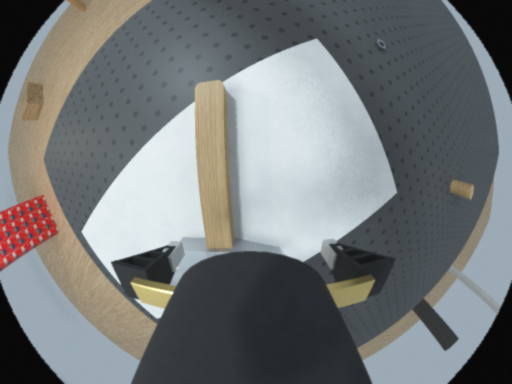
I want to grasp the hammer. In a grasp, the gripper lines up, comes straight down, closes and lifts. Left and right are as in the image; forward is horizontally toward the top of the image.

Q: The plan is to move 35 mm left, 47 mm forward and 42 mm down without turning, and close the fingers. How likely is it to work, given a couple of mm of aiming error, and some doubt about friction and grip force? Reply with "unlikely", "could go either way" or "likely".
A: unlikely

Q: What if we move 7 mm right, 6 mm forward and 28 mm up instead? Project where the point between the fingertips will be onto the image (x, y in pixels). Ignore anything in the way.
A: (263, 267)

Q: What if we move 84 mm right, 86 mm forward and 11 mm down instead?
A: (357, 138)

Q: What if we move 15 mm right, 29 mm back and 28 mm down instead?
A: (268, 258)

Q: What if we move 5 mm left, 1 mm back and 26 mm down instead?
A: (246, 236)
